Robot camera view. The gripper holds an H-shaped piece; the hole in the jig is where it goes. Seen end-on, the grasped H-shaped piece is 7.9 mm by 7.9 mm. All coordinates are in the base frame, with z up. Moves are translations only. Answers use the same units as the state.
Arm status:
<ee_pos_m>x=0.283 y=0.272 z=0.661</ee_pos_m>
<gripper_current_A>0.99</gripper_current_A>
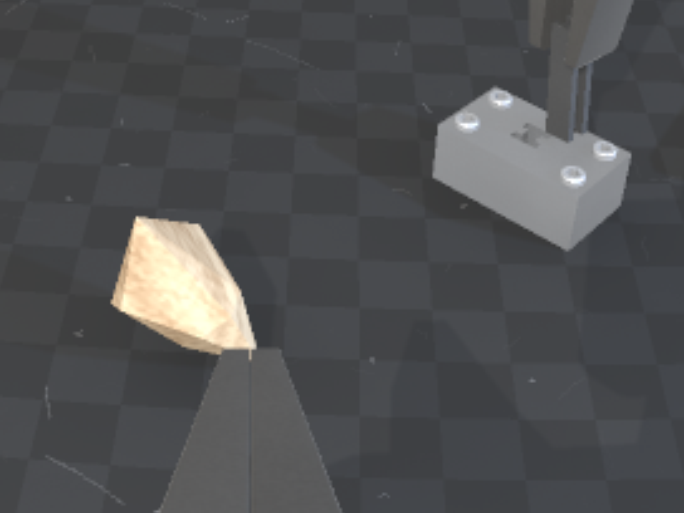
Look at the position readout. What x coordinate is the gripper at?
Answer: 0.283

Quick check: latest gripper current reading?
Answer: 0.99 A

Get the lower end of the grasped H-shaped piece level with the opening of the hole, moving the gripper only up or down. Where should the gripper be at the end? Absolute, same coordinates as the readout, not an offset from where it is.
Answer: x=0.283 y=0.272 z=0.659

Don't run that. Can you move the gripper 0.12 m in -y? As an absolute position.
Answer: x=0.283 y=0.152 z=0.661
